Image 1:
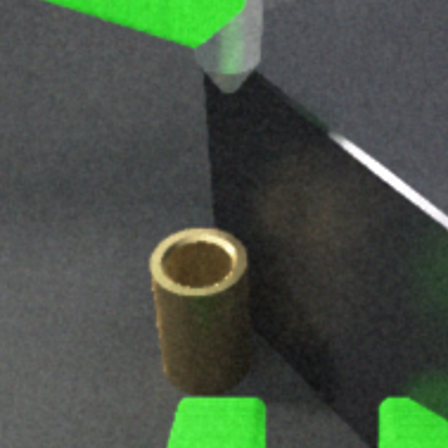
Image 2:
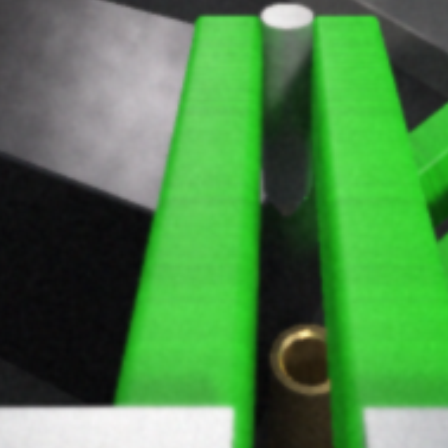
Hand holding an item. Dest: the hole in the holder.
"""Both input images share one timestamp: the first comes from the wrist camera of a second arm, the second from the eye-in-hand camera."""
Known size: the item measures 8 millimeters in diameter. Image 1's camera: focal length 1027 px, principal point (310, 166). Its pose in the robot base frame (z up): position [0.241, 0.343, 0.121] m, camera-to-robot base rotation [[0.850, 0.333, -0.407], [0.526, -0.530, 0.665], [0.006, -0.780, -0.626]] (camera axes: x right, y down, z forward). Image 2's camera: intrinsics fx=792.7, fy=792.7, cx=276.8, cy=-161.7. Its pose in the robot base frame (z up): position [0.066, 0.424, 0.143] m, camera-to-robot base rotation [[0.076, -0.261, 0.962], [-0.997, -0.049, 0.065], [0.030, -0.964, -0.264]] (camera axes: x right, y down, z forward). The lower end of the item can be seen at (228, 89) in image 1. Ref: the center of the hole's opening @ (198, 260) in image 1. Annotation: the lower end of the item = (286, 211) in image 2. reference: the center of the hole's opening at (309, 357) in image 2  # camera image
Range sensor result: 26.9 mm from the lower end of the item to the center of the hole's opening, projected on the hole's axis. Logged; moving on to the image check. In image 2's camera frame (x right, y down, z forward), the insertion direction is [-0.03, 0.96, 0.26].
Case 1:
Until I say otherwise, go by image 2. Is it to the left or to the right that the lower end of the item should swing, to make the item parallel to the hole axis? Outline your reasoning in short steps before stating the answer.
Lower end at (286, 211)
30 mm back along its center line: (287, 49)
If it were straight, that would be at (293, 51)
The difference has a component of 6.0 px to the left
At about 6.35 px/mm, that's 6.0 / 6.35 = 0.9 mm
Its top leans asin(0.9 / 30) = 2° that way, so its lower end points to the right
=> Left
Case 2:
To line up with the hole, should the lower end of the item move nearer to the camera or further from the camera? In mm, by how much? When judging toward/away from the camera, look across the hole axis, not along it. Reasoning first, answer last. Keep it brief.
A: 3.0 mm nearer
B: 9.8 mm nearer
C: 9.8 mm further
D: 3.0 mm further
Image 2: lower end at (286, 211), hole at (309, 357)
Image 1: lower end at (228, 89), hole at (198, 260)
Let g be the gap along the axis, d the offset away from image 2's camera, and s the offset to the right in image 2
s ≈ -5.0 mm
In image 2 it looks 20.0 mm out along the axis: 0.66 g + 0.75 d + 0.02 s = 20.0
In image 1 it looks 20.8 mm out along the axis: 0.72 g - 0.44 d - 0.53 s = 20.8
Solving: g = 27.0 mm, d = 3.0 mm
=> A
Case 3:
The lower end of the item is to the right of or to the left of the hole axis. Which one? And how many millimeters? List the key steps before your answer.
Lower end at (286, 211), hole at (309, 357)
Gap along the axis ≈ 26.9 mm
Pushed straight in, it lands at (281, 340)
Its miss has a component of 28.6 px to the left
Scale that way ≈ 5.76 px/mm
Offset = 28.6 / 5.76 = 5.0 mm
=> 5.0 mm left
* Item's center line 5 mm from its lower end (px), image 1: (228, 54)
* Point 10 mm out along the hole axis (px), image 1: (194, 206)
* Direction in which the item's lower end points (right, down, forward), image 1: [-0.04, 0.79, 0.61]
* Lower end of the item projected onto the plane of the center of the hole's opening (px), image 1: (236, 247)
